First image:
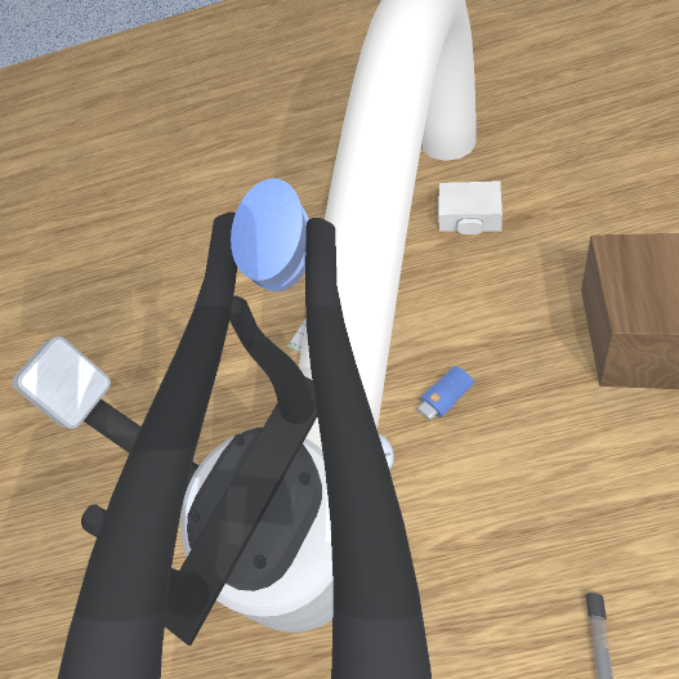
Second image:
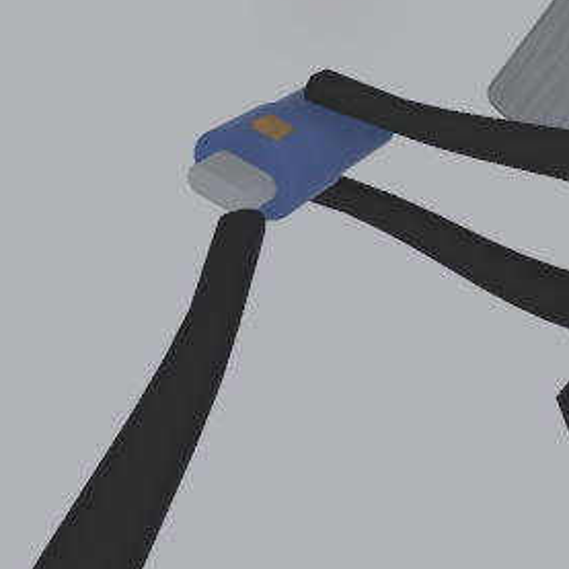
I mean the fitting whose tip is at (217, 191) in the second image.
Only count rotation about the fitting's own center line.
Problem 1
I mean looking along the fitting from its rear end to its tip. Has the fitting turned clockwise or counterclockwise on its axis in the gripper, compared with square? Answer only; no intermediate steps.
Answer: clockwise
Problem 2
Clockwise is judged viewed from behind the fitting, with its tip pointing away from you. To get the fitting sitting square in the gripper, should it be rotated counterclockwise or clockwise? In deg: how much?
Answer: counterclockwise, 10°
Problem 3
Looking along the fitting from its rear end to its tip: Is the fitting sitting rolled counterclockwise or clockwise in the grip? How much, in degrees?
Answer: clockwise, 10°
